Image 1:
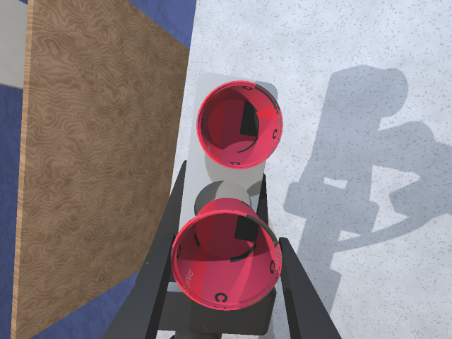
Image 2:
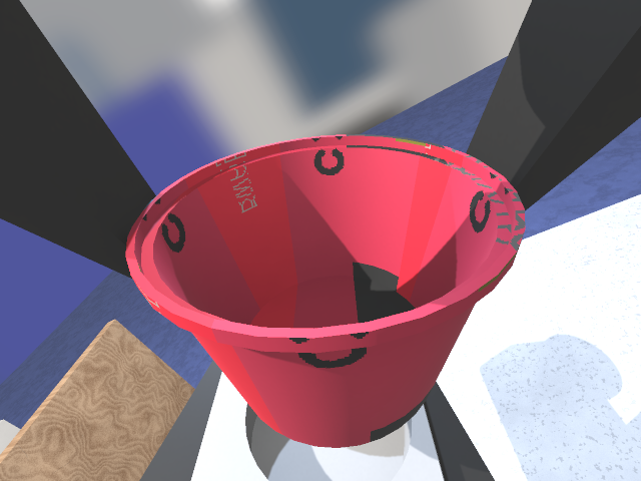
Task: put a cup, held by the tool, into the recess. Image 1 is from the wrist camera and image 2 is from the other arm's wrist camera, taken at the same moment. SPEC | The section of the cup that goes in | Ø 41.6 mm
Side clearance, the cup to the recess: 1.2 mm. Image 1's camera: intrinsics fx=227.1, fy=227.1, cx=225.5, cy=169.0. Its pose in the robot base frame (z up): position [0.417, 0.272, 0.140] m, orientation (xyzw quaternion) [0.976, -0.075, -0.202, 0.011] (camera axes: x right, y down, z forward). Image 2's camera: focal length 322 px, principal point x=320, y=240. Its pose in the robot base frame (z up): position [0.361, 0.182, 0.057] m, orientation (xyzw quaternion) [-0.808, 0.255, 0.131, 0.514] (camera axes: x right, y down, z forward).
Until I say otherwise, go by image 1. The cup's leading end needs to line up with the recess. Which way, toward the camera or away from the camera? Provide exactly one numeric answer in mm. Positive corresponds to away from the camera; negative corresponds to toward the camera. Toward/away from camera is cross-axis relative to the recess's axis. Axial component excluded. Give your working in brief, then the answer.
Image 1: leading end at x=227, y=228, recess at x=223, y=208
Image 2: leading end at x=334, y=340, recess at x=328, y=406
Let g be the gap along the axis, d the offset away from image 1's camera, and s the offset to the right in image 1
s ≈ 0.0 mm
In image 1 it looks 12.9 mm out along the axis: 0.36 g + 0.93 d = 12.9
In image 2 it looks 12.5 mm out along the axis: 0.49 g - 0.81 d + 0.32 s = 12.5
Solving: g = 29.5 mm, d = 2.4 mm
Final answer: -2.4

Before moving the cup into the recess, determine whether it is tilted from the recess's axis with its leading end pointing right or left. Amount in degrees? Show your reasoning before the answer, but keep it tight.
Leading end at x=227, y=228
30 mm back along its center line: x=226, y=256
If it were straight, that would be at x=232, y=255
The difference has a component of 6.0 px left
At about 1.98 px/mm, that's 6.0 / 1.98 = 3.0 mm
Its tail end leans asin(3.0 / 30) = 6° that way, so its leading end points right
Final answer: 6 deg right
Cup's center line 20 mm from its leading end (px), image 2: x=327, y=269
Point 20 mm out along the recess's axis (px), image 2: x=330, y=359
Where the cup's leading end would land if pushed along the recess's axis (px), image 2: x=331, y=414
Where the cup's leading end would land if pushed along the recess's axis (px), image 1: x=223, y=211

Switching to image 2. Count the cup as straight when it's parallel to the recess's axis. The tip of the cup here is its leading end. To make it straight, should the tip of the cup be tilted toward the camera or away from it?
The tip should be tilted 2° toward the camera.
